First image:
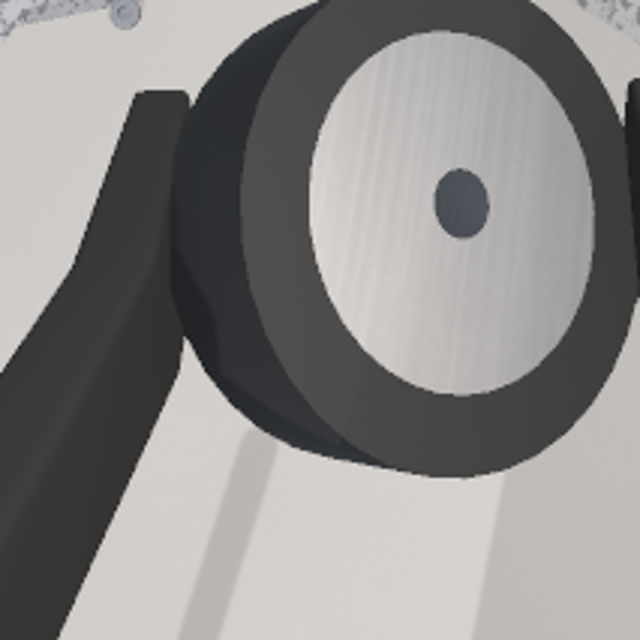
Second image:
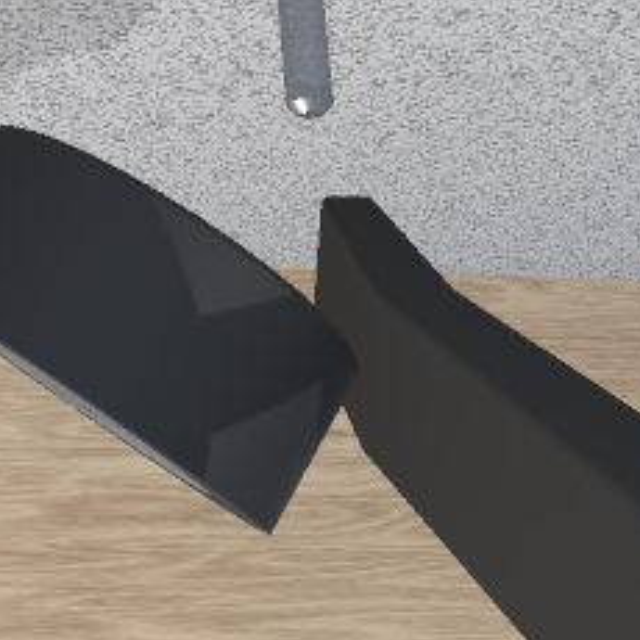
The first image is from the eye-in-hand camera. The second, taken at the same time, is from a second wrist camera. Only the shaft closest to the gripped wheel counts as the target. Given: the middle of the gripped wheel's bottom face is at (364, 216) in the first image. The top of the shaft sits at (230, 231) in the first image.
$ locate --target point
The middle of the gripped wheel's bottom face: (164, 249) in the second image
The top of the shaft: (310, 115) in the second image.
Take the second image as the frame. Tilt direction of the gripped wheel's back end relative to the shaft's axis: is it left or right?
left
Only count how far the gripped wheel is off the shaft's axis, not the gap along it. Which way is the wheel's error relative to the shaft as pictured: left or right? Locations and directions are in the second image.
Left
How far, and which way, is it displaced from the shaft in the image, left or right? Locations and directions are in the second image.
18 mm left
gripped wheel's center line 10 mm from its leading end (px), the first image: (410, 210)
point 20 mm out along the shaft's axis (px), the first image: (202, 227)
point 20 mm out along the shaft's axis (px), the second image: (325, 282)
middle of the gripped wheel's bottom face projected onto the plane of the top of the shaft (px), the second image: (159, 117)
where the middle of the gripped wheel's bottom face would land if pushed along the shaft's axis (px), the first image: (370, 221)
